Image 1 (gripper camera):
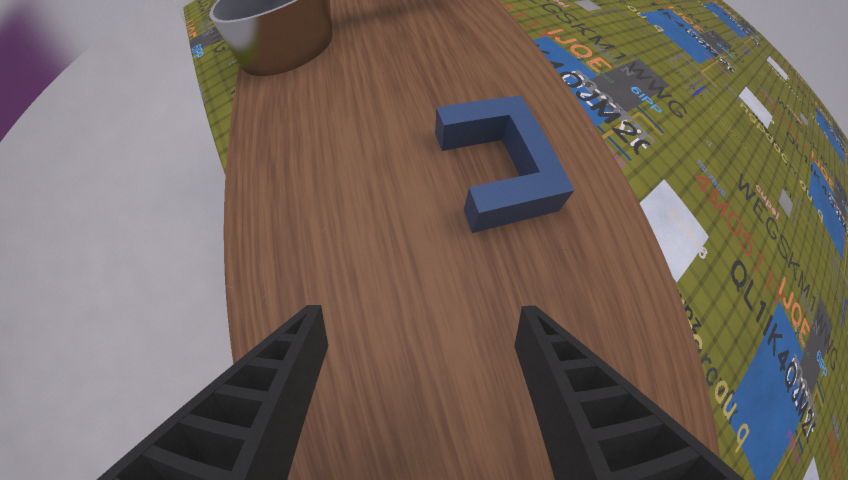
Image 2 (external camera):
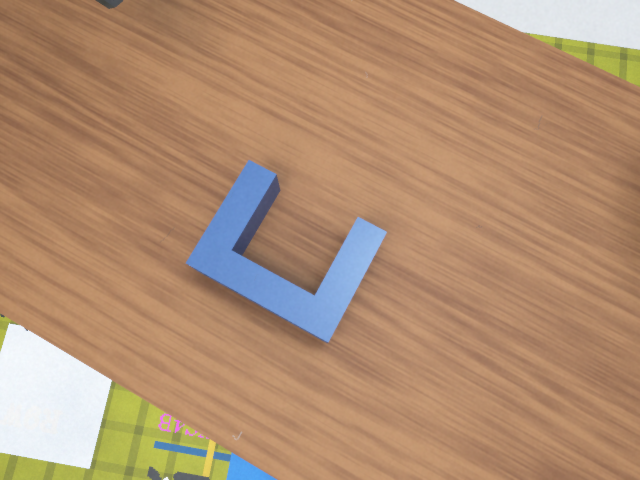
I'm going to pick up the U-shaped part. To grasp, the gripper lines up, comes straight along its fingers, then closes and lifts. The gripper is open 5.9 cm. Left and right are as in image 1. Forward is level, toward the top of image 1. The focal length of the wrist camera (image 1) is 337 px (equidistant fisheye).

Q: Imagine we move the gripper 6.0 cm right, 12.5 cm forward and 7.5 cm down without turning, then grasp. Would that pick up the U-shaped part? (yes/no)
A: yes
